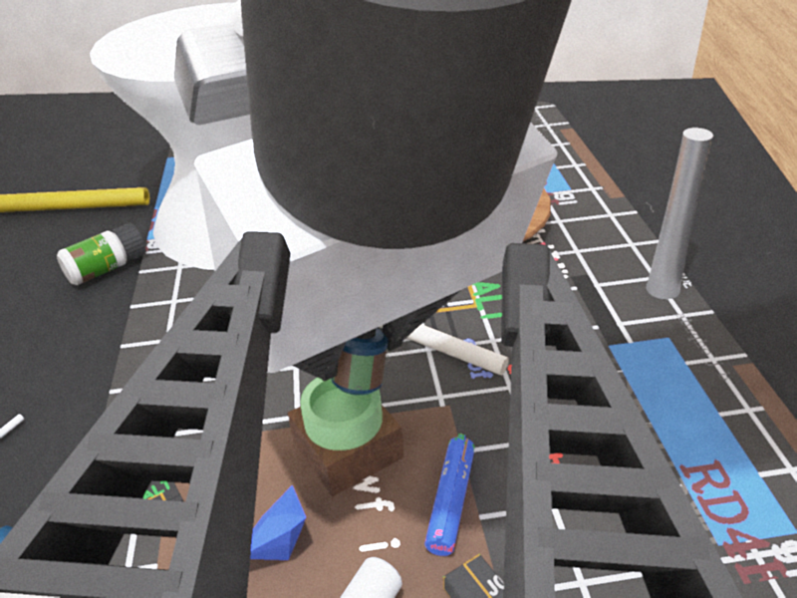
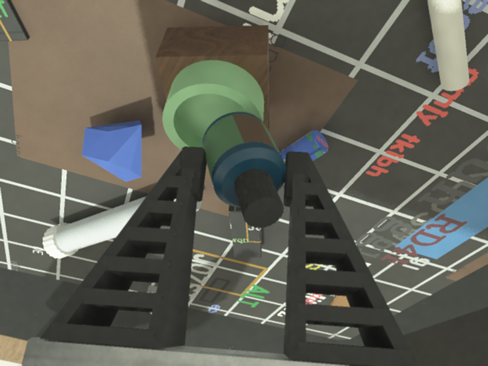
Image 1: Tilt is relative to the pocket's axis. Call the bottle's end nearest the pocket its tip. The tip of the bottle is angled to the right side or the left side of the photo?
It is angled to the left side.

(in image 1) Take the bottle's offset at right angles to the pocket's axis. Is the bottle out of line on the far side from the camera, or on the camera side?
On the far side from the camera, 2.1 mm.

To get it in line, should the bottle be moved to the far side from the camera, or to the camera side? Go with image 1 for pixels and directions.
To the camera side, 2.1 mm.

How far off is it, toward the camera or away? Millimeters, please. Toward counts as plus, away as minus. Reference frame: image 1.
-2.1 mm

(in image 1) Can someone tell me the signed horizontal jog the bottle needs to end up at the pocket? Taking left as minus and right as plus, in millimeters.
-7.1 mm

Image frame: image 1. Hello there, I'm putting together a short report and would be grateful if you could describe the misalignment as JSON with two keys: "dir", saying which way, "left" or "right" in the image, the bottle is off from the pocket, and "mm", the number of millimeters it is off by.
{"dir": "right", "mm": 7.1}

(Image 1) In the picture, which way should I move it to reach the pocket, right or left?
left

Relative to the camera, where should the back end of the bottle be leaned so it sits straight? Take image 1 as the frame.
Toward the camera

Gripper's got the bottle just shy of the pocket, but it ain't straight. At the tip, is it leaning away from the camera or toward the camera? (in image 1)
Toward
